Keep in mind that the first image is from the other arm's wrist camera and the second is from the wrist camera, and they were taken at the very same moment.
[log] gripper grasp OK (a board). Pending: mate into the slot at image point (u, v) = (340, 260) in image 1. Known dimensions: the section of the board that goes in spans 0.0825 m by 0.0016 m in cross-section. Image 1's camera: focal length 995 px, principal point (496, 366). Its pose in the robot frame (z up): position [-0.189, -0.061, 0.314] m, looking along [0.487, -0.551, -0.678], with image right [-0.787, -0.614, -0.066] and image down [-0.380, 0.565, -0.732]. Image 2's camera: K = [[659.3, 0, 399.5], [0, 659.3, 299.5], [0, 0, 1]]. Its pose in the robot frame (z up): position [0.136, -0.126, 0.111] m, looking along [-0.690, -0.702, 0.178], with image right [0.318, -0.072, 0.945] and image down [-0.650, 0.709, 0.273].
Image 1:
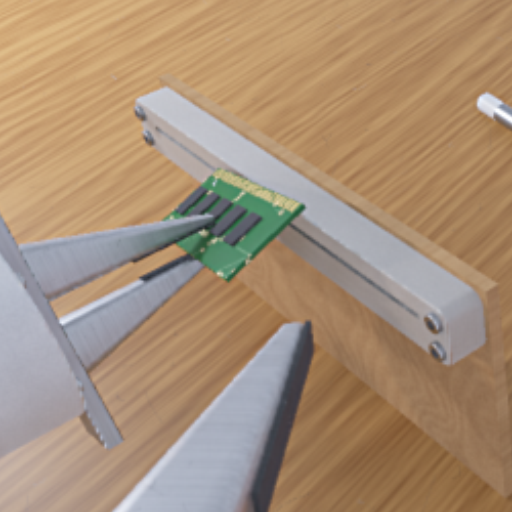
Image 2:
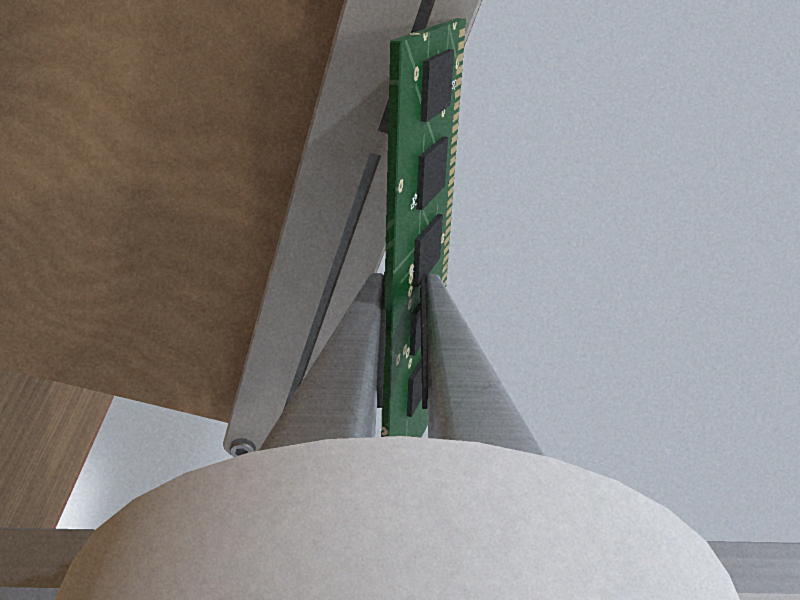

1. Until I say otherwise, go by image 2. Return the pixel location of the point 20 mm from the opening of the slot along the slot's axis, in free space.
(309, 372)
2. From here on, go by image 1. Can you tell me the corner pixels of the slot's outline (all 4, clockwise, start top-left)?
(273, 210), (415, 312), (416, 317), (274, 215)
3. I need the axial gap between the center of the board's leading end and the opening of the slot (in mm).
7
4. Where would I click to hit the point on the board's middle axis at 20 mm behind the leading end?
(214, 227)
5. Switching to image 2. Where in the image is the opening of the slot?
(320, 314)
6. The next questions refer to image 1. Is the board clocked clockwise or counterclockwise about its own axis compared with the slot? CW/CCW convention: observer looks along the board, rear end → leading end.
counterclockwise
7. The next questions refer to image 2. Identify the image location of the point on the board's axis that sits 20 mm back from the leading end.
(413, 283)
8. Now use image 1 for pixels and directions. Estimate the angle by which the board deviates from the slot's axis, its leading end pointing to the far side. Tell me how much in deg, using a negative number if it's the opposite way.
-13
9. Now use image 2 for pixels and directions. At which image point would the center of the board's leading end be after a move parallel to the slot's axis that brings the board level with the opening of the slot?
(444, 224)
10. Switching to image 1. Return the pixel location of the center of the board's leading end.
(258, 185)
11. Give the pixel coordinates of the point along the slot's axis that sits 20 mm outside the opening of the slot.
(288, 287)
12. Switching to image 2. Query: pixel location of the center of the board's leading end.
(446, 241)
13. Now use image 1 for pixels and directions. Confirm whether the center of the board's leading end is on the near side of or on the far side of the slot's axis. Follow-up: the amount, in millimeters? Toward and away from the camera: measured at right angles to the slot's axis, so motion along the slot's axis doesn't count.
15 mm to the far side
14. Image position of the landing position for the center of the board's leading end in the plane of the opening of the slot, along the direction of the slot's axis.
(276, 177)
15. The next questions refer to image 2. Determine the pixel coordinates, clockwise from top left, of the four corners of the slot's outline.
(368, 158), (379, 161), (285, 430), (276, 428)
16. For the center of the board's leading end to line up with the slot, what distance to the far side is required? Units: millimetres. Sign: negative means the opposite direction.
26
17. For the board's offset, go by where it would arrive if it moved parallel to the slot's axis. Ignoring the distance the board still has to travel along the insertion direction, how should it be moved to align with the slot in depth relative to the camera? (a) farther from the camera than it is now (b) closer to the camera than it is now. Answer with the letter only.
a
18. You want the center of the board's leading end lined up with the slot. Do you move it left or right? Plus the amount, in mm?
26 mm left
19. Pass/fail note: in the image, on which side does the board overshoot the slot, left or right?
Right
